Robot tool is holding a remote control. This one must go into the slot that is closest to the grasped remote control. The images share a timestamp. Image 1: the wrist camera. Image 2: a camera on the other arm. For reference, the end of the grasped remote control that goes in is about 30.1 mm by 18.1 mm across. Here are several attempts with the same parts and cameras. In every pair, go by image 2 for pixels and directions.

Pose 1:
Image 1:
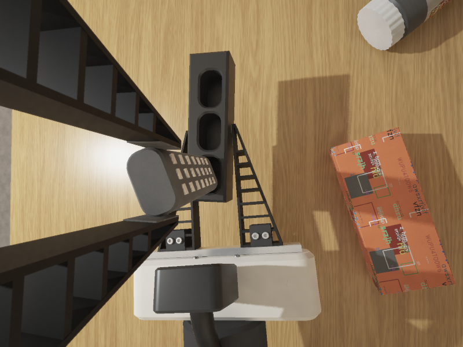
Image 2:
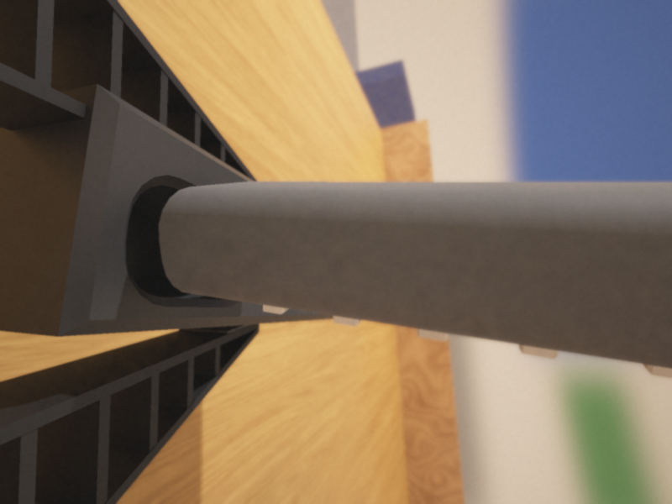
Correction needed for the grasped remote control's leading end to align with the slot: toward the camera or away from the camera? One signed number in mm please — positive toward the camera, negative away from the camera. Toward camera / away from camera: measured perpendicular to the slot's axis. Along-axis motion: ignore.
0.7

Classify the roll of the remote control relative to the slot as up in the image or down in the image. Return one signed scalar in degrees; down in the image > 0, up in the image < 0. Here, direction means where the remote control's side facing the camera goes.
22

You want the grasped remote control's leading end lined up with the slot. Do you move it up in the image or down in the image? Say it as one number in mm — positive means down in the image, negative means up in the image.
3.0
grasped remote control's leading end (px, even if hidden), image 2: (221, 232)

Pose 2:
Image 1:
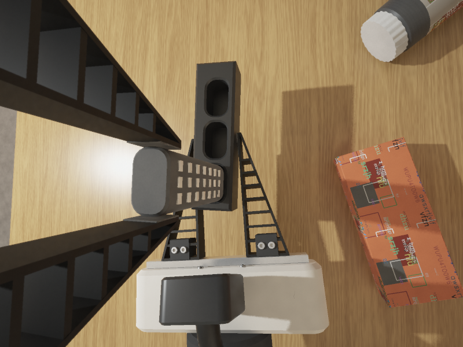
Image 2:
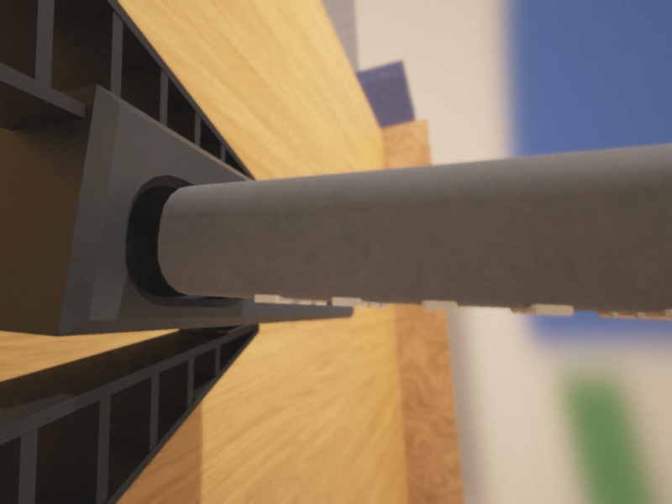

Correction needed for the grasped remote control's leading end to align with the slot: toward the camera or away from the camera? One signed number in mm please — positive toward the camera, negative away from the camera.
0.0

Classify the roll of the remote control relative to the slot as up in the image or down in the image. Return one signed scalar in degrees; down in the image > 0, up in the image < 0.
0

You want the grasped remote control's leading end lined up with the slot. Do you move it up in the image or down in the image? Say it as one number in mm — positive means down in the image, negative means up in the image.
0.0
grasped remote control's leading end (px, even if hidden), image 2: (217, 248)

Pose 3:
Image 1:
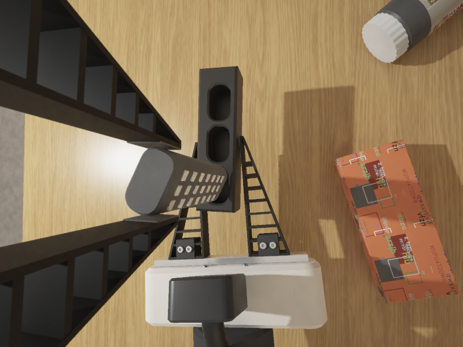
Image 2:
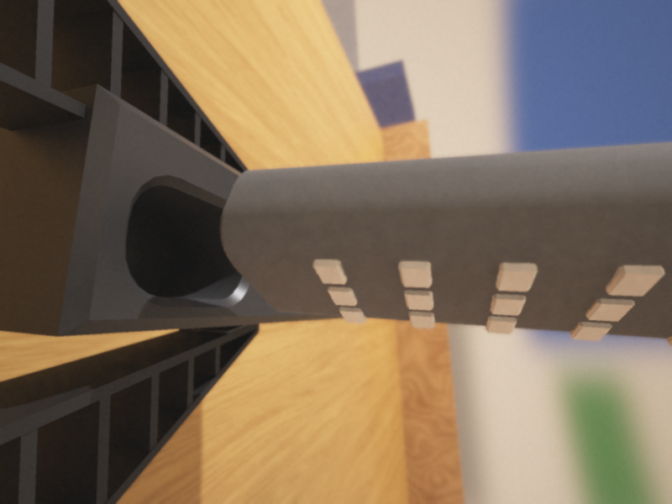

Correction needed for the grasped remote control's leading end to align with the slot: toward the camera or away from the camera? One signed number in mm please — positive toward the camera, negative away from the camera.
2.6

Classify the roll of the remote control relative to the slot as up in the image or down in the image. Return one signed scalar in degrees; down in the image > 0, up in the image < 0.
-24

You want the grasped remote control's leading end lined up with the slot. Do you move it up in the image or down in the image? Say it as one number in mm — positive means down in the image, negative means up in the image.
0.1
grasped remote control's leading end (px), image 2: (264, 246)
